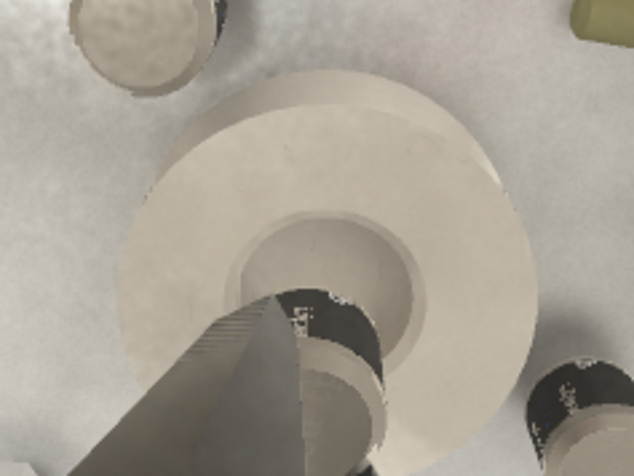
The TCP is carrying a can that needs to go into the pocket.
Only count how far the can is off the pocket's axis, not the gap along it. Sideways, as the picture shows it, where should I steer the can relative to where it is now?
Further right
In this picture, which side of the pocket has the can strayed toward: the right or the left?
It has strayed toward the left.
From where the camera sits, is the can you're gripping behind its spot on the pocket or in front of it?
Behind
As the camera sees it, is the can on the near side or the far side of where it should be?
the far side
